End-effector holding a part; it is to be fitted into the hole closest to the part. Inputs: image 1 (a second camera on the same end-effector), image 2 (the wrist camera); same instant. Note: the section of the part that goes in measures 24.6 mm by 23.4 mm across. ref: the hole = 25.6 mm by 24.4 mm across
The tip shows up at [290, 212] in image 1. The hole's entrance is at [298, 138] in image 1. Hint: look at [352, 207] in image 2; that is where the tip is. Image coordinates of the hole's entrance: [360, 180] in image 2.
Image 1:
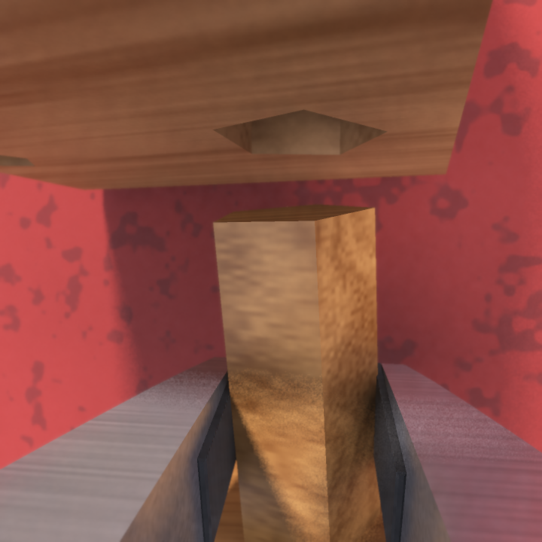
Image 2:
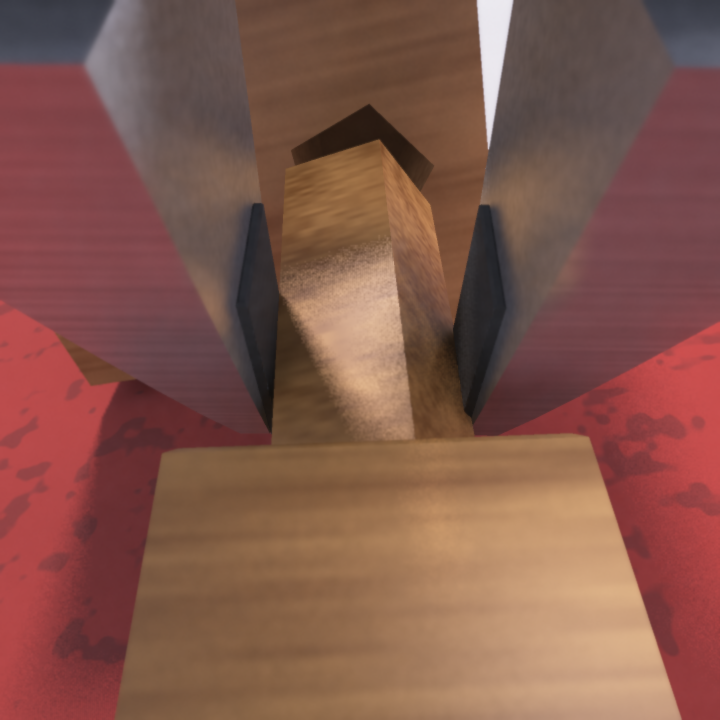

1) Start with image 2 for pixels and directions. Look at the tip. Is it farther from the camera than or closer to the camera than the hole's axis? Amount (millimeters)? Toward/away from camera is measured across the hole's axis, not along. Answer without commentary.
0.3 mm closer
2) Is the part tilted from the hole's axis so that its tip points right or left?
left
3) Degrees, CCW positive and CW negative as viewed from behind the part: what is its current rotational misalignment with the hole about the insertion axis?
-12.0°
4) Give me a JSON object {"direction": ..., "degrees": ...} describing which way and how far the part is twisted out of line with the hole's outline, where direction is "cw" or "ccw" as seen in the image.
{"direction": "cw", "degrees": 12.0}
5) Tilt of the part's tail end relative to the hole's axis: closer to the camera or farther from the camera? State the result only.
farther
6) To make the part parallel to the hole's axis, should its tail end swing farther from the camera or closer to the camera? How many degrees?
11.6° closer
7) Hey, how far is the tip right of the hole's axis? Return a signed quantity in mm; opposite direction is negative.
-1.1
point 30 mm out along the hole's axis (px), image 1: [295, 330]
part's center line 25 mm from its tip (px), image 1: [299, 361]
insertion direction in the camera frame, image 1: [0.01, -1.00, -0.03]
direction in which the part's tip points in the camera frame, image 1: [-0.07, -0.97, -0.22]
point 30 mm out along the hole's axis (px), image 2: [358, 266]
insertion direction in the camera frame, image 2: [0.01, -0.64, 0.77]
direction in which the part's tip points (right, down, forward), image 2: [-0.05, -0.79, 0.62]
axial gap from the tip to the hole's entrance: 11.6 mm
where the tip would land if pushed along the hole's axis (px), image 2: [354, 178]
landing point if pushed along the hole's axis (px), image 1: [291, 137]
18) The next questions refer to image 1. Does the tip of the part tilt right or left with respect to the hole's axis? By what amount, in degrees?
4.2° left
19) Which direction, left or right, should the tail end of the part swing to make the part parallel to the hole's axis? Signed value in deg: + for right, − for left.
-4.2
